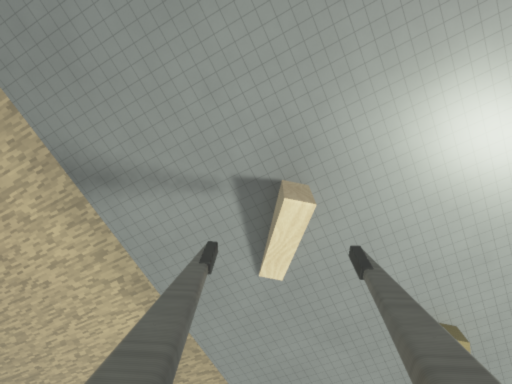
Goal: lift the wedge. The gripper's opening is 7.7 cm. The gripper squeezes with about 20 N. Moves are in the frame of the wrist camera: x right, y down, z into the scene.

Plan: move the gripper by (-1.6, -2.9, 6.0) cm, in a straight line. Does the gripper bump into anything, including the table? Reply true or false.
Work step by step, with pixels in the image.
Path of the gripper's tip: (282, 248) to (255, 197)
Height above the table: 9.0 cm to 2.4 cm
After 5.1 cm, a finger hits the wedge at (316, 205).
Answer: true
